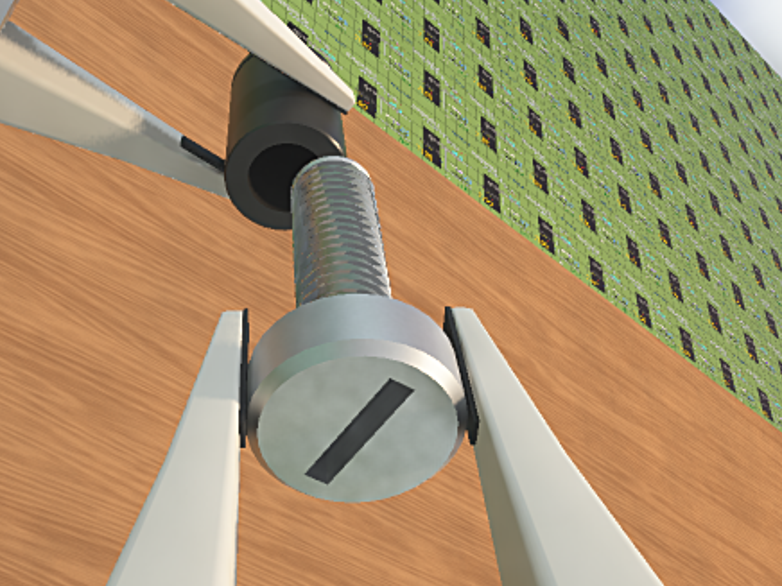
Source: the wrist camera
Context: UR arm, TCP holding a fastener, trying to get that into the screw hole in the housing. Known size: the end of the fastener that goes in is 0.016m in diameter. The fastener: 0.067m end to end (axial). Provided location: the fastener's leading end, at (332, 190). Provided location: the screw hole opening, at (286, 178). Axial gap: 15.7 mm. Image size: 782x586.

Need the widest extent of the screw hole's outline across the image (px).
78
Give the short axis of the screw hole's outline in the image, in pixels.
68
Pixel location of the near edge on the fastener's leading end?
(330, 156)
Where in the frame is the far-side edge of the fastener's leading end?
(333, 222)
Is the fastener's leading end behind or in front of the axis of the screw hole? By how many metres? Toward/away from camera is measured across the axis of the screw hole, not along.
0.0053 m in front
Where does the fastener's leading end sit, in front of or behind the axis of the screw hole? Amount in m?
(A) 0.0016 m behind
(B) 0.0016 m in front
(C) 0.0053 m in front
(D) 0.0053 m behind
C
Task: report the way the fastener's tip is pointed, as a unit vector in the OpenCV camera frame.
[-0.01, -0.58, 0.81]
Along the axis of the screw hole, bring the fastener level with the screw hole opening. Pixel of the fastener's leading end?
(328, 152)
